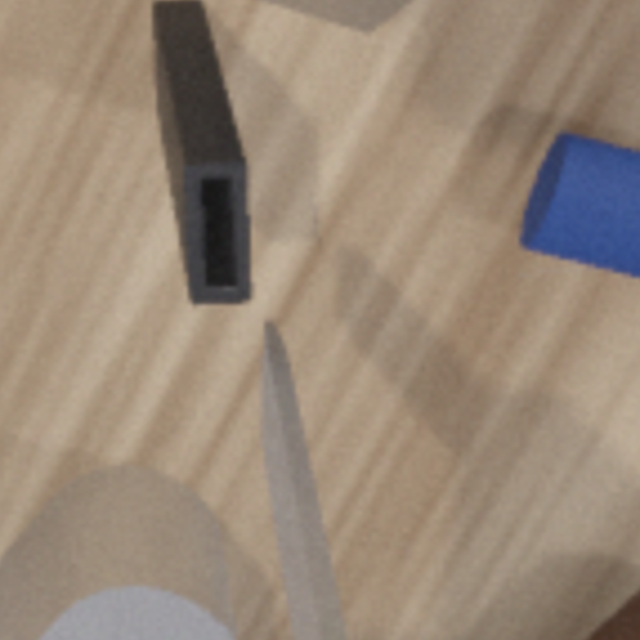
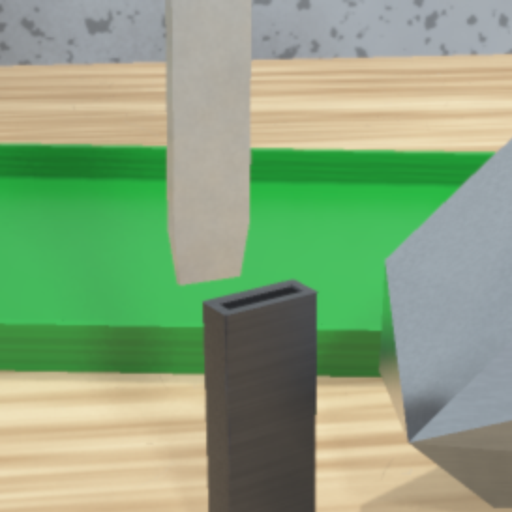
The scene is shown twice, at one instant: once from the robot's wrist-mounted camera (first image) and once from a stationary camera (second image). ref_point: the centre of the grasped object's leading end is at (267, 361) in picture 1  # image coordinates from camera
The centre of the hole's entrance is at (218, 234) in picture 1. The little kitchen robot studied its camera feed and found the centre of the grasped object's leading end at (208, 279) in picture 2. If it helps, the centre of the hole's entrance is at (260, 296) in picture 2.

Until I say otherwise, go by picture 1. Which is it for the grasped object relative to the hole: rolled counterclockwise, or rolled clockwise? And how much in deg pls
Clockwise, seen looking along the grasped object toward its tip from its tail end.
4 deg clockwise

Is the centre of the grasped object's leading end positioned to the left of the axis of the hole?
no

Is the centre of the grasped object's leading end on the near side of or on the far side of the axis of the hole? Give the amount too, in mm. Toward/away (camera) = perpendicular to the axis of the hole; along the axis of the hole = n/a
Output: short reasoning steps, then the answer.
Picture 1: tip at (267, 361), hole at (218, 234)
Picture 2: tip at (208, 279), hole at (260, 296)
Let g be the gap along the axis, d the offset away from picture 1's camera, and s the offset to the right in picture 1
s ≈ 2.0 mm
In picture 1 it looks 13.5 mm out along the axis: 0.5 g + 0.87 d - 0.01 s = 13.5
In picture 2 it looks 2.5 mm out along the axis: 0.93 g - 0.25 d - 0.27 s = 2.5
Solving: g = 6.4 mm, d = 11.8 mm
Answer: 11.8 mm to the far side

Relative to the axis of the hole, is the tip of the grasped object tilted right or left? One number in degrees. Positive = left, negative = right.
-2
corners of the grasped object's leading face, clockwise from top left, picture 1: (264, 319), (273, 320), (270, 403), (261, 403)
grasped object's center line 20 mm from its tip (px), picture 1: (288, 475)
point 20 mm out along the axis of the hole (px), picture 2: (259, 167)
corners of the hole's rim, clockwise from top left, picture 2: (218, 302), (290, 284), (301, 290), (229, 309)
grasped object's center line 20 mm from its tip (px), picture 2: (208, 140)
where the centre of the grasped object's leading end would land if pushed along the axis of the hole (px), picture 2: (209, 321)
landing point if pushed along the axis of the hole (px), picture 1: (259, 327)

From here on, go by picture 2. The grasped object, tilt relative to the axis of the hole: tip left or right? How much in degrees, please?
1 deg left
